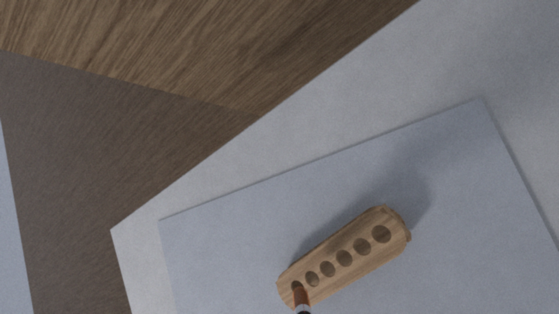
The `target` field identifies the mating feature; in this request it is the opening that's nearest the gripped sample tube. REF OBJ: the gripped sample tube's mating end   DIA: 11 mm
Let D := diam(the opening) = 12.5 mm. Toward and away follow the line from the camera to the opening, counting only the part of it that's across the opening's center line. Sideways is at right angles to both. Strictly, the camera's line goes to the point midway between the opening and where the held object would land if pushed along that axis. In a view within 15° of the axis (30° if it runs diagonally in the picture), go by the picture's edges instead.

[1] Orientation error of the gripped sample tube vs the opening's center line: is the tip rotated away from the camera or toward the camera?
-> away

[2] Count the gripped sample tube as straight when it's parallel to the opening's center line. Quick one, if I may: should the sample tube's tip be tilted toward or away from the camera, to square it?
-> Toward

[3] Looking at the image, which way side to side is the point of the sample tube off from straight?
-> Left

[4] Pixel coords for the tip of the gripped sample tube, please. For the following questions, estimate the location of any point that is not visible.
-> [300, 293]

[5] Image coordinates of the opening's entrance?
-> [311, 278]

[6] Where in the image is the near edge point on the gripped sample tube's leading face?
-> [303, 287]

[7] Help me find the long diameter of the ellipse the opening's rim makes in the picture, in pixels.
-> 17 px

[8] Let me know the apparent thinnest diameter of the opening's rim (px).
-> 13 px

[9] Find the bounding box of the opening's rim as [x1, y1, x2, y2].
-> [304, 270, 319, 286]

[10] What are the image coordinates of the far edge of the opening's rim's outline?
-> [308, 284]

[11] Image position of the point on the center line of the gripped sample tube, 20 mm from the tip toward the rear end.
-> [302, 312]

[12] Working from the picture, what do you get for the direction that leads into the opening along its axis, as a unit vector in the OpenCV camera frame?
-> [0.49, -0.01, 0.87]

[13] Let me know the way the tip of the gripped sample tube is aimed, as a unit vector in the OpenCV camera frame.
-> [0.00, 0.00, 1.00]

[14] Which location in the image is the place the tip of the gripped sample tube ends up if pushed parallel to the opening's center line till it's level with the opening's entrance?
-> [310, 278]

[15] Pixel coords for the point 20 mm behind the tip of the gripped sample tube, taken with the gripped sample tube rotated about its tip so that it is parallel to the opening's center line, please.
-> [287, 310]
